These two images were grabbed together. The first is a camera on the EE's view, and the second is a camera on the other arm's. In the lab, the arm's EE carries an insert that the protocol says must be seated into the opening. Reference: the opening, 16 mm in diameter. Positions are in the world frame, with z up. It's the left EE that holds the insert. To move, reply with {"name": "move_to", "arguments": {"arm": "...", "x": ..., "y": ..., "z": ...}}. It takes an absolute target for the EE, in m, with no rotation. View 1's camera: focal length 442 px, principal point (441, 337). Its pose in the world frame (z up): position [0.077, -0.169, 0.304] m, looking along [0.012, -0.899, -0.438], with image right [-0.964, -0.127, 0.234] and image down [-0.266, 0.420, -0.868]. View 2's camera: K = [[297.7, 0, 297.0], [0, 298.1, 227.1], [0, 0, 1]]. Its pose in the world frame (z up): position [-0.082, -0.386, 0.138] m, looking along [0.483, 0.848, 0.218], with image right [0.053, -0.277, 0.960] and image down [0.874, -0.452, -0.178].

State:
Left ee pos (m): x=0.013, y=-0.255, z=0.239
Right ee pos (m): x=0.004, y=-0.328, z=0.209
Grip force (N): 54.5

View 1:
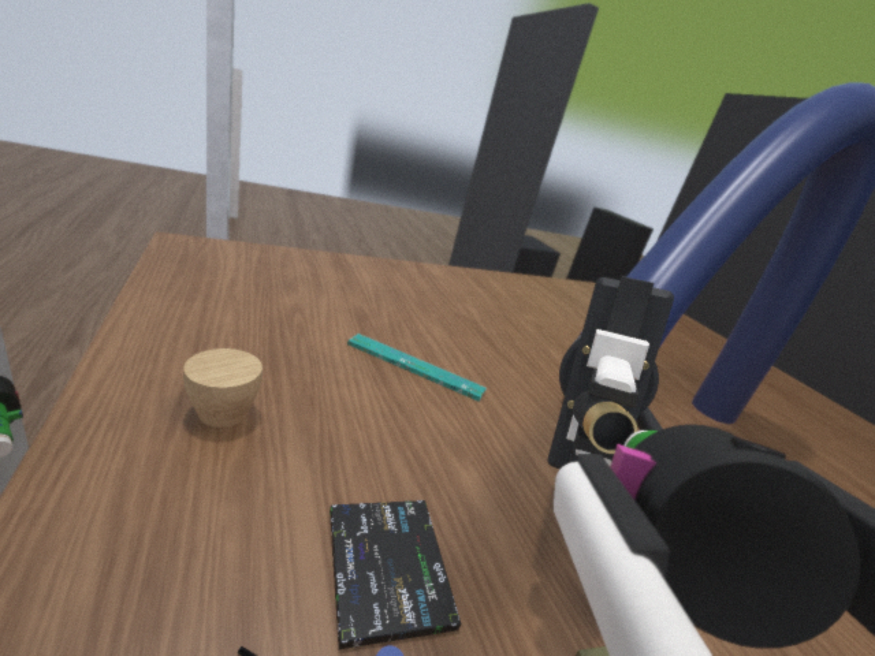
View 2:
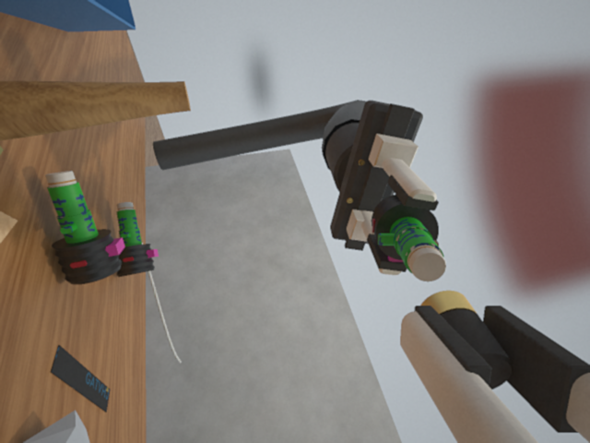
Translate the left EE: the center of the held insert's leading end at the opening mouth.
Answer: {"name": "move_to", "arguments": {"arm": "left", "x": 0.017, "y": -0.275, "z": 0.231}}
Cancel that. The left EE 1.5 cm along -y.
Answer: {"name": "move_to", "arguments": {"arm": "left", "x": 0.013, "y": -0.270, "z": 0.239}}
